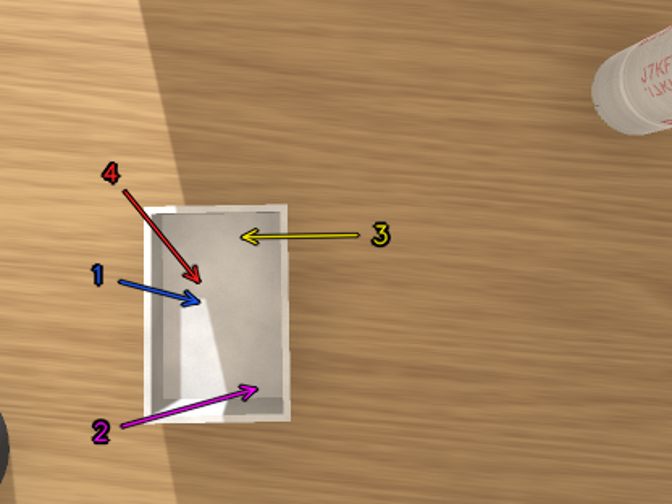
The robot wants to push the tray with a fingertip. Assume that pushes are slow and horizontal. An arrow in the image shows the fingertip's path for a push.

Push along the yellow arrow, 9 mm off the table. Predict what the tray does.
It slides, and turns counterclockwise by about 20° (seen from above).

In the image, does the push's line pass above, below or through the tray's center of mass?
Above it

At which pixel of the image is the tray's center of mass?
[221, 307]

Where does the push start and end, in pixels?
From [357, 235] to [243, 237]
